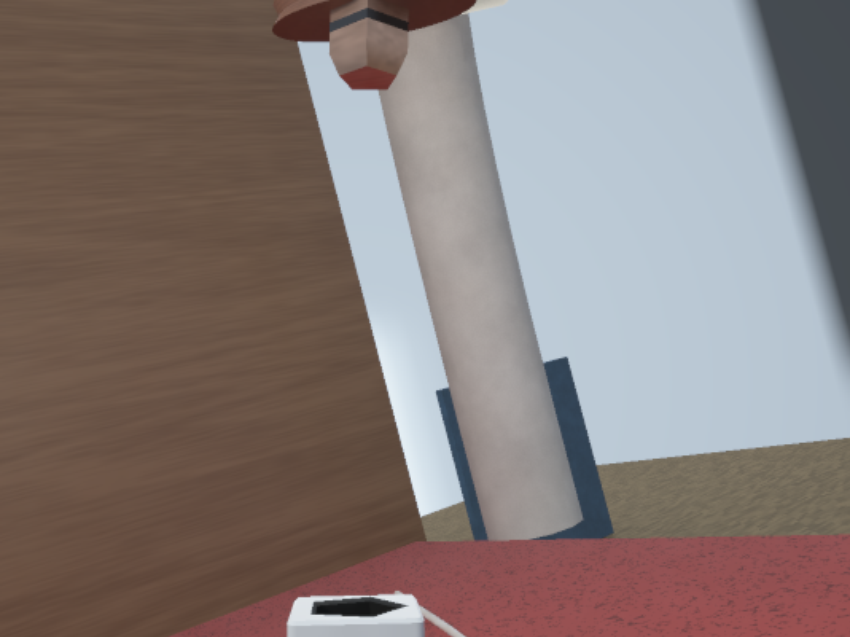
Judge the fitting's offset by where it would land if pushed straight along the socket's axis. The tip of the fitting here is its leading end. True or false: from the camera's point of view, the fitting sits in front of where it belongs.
False
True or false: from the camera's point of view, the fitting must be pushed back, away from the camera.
False
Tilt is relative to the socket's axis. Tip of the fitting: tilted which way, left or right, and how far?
3° to the left
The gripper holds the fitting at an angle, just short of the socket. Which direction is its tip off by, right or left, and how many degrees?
Left, 3 degrees
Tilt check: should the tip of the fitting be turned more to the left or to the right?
right
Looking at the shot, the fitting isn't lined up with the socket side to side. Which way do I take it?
Left
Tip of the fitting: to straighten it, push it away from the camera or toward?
Away
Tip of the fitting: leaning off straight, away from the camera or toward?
Toward
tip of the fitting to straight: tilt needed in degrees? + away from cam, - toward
+2°
